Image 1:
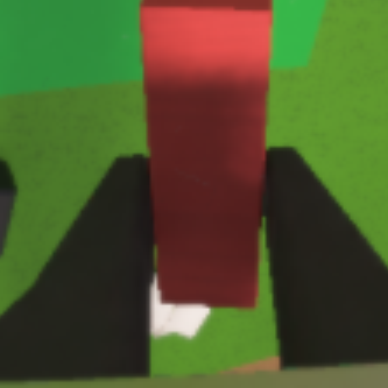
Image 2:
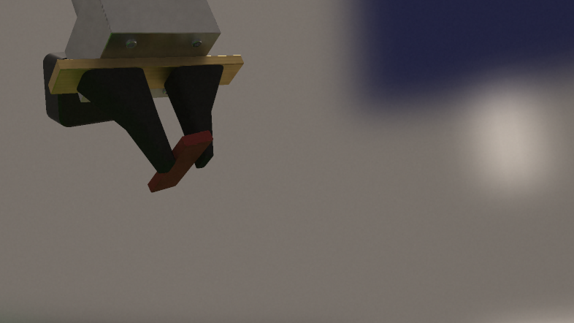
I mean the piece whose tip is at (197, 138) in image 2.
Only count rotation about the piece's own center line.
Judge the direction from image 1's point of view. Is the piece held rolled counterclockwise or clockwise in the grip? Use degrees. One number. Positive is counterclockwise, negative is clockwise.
-6

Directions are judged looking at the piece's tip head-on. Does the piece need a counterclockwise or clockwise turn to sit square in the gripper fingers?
clockwise
